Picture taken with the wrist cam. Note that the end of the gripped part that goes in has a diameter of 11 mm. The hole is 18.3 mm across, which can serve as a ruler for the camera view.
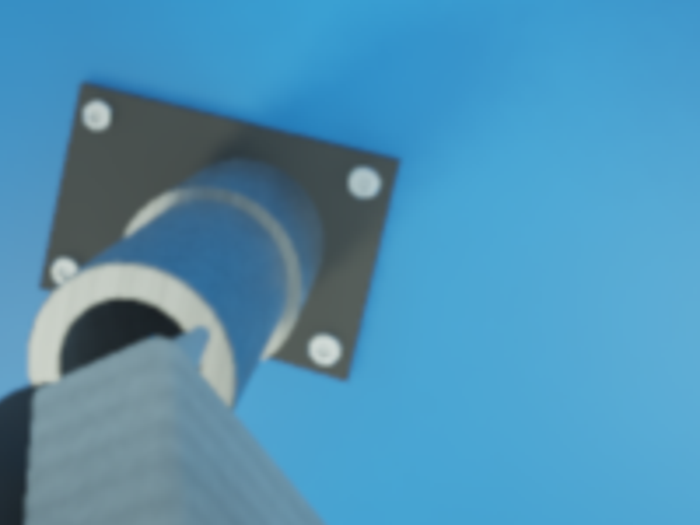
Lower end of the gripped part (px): (201, 334)
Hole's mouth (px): (128, 370)
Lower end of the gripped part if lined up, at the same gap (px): (116, 383)
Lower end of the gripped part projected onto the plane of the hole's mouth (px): (209, 322)
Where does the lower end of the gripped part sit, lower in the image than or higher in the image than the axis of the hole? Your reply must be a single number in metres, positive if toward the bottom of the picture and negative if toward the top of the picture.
-0.007
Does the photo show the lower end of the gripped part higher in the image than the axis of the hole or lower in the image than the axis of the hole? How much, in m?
0.007 m higher
